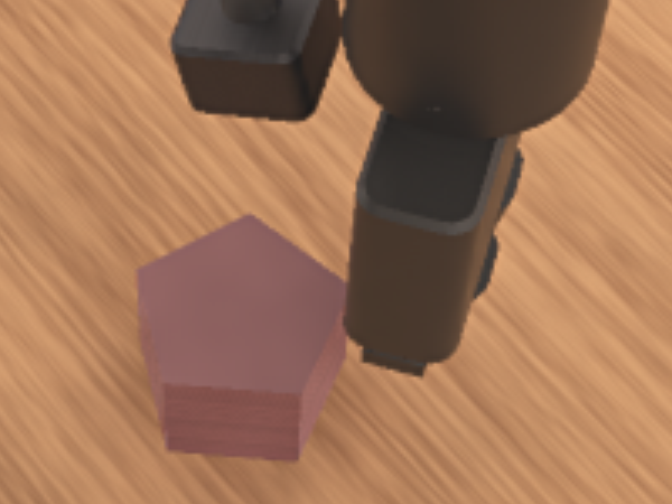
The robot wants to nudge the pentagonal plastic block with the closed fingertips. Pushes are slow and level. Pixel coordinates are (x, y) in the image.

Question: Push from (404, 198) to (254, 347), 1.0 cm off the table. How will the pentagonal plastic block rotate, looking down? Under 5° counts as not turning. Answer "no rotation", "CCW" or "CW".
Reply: no rotation
